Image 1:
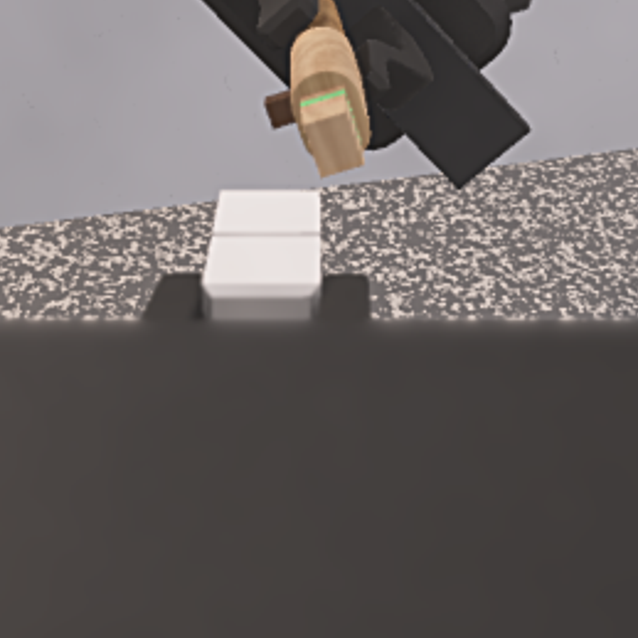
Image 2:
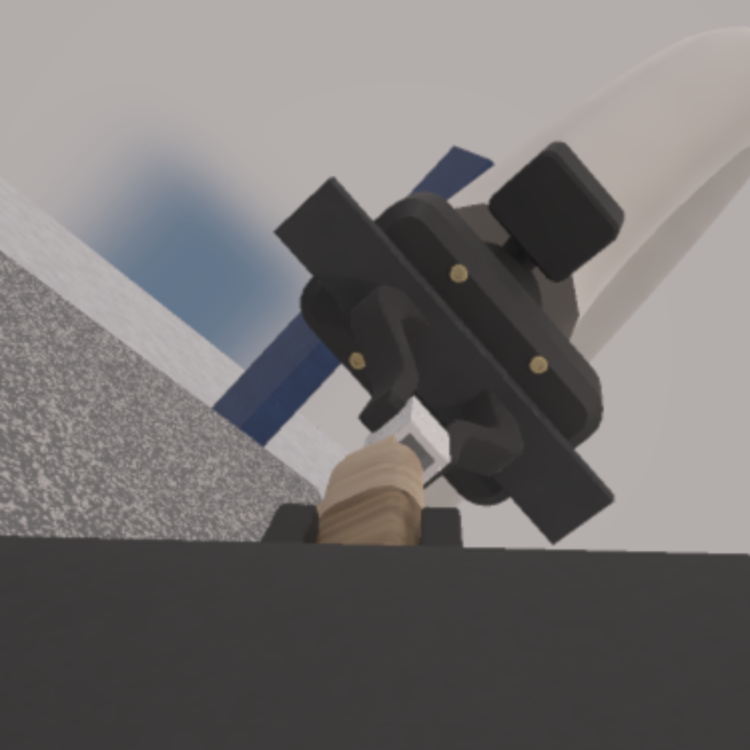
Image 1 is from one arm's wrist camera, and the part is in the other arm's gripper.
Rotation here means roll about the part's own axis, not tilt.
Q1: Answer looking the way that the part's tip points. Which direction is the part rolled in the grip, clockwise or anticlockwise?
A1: anticlockwise

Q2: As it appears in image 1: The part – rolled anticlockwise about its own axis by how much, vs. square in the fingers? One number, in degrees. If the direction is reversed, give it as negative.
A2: -25

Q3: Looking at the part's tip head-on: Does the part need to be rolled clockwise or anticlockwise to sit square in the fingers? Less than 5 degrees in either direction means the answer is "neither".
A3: anticlockwise

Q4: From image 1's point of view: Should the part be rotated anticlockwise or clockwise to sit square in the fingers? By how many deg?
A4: 25 degrees anticlockwise
